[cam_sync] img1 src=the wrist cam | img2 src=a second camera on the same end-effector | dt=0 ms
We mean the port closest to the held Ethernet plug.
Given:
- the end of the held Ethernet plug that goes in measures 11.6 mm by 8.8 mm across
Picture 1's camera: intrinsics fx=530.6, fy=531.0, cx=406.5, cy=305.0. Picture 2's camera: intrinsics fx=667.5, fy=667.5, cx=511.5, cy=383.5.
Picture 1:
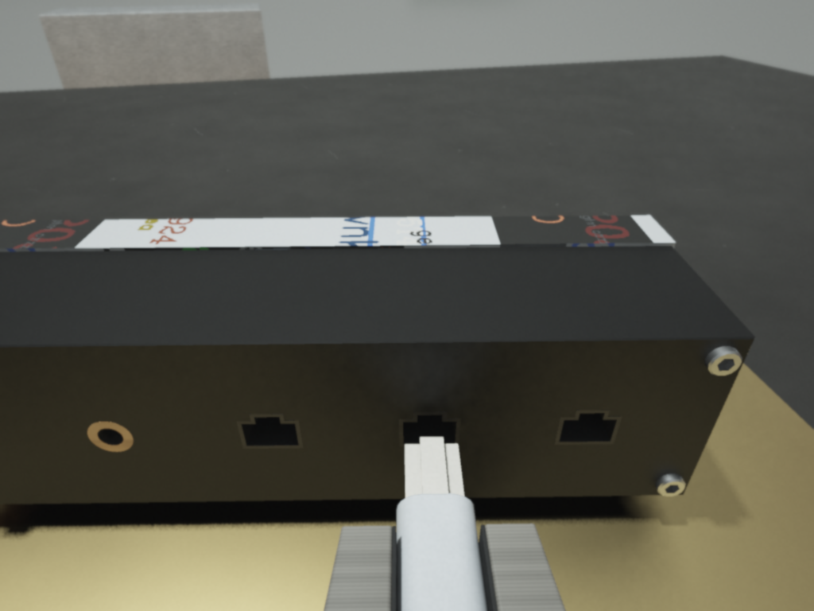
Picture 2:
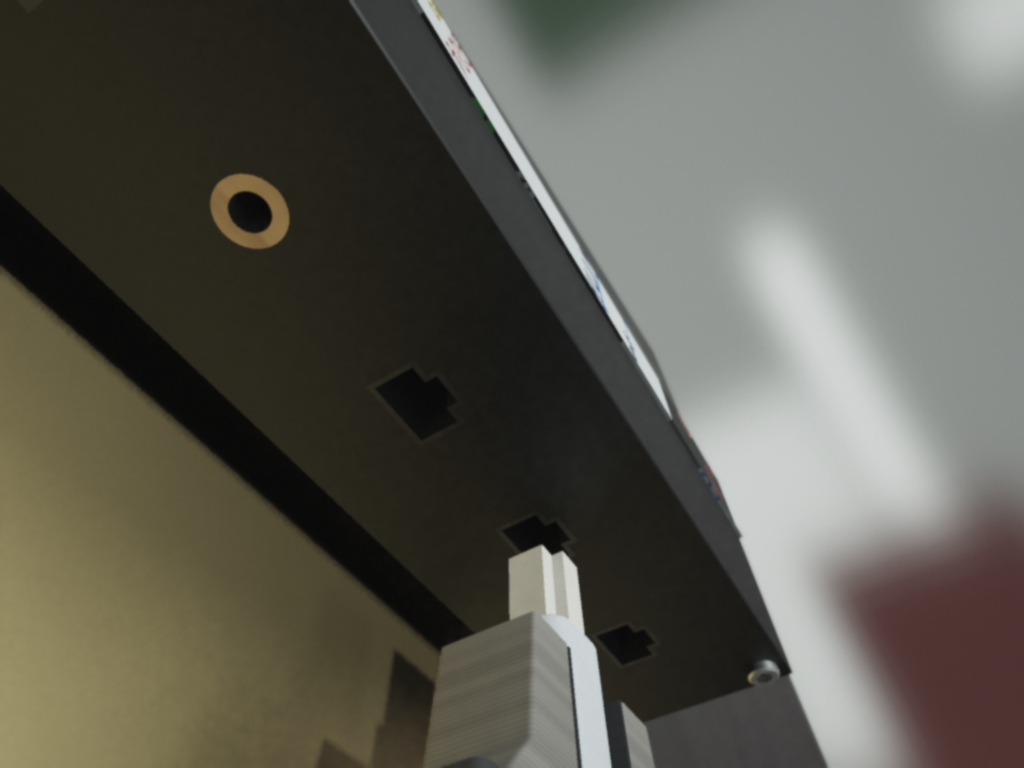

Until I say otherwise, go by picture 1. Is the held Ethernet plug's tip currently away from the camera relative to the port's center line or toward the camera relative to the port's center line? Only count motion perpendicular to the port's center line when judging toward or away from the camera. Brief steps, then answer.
Picture 1: tip at (431, 453), port at (429, 432)
Picture 2: tip at (542, 569), port at (535, 542)
Let g be the gap along the axis, d the offset away from picture 1's camera, and s the offset to the right in picture 1
s ≈ 0.0 mm
In picture 1 it looks 4.5 mm out along the axis: 0.74 g + 0.68 d = 4.5
In picture 2 it looks 0.9 mm across the axis (right is positive): -0.85 d + 0.53 s = 0.9
Solving: g = 7.1 mm, d = -1.1 mm
Answer: toward

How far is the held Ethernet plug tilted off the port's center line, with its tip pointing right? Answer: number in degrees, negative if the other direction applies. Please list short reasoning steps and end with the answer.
Tip at (431, 453)
30 mm back along its center line: (439, 588)
If it were straight, that would be at (439, 587)
The difference has a component of 0.0 px left
At about 5.68 px/mm, that's 0.0 / 5.68 = 0.0 mm
Its rear end leans asin(0.0 / 30) = 0° that way
Answer: 0

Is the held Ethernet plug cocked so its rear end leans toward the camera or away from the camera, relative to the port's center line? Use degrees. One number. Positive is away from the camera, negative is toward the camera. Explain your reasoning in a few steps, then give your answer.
If it were straight, the held Ethernet plug would be seen about 50° from end-on
It's seen about 50° from end-on
Its rear end leans 50 - 50 = 0°
Answer: 0
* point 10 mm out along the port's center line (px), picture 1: (431, 467)
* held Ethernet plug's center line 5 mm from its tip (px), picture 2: (543, 592)
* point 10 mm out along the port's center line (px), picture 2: (538, 585)
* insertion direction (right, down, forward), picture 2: [-0.01, -0.56, 0.83]
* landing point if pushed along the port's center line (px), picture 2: (540, 540)
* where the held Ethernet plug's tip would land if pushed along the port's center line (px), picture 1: (429, 429)
